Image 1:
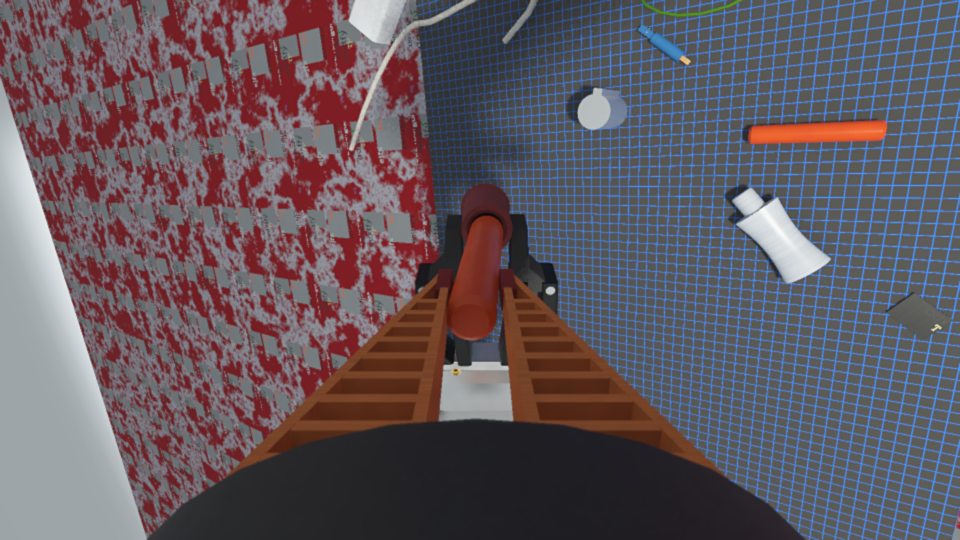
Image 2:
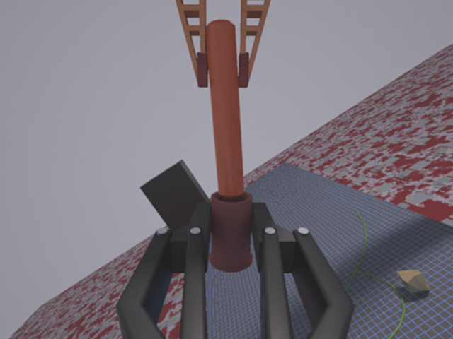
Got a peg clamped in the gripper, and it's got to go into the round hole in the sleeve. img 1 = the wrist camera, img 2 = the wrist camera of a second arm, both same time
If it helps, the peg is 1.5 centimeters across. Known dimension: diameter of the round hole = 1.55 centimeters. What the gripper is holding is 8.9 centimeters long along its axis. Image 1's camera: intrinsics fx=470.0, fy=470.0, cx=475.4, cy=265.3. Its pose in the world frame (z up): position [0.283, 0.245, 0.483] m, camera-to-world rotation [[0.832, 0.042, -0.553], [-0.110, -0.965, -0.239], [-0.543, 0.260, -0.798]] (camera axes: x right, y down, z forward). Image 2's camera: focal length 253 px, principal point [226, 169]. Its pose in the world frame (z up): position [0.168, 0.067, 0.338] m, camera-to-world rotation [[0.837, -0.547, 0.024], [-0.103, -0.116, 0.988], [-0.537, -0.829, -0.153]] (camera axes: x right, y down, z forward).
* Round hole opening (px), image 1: [486, 229]
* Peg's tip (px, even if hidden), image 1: [486, 230]
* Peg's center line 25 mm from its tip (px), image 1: [483, 248]
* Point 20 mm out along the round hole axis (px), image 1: [487, 243]
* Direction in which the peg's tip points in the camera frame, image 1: [0.08, -0.36, 0.93]
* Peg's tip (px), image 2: [231, 194]
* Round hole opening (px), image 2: [231, 196]
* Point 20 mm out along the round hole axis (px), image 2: [231, 162]
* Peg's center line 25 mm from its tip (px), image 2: [228, 151]
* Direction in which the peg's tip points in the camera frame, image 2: [0.07, 0.97, 0.24]
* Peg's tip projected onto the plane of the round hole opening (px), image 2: [231, 196]
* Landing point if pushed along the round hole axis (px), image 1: [486, 229]
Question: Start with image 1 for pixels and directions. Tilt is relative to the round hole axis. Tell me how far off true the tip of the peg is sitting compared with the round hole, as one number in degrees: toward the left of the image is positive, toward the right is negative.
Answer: -4°
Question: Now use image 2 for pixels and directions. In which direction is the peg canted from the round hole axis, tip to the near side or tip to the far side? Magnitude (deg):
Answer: 0°
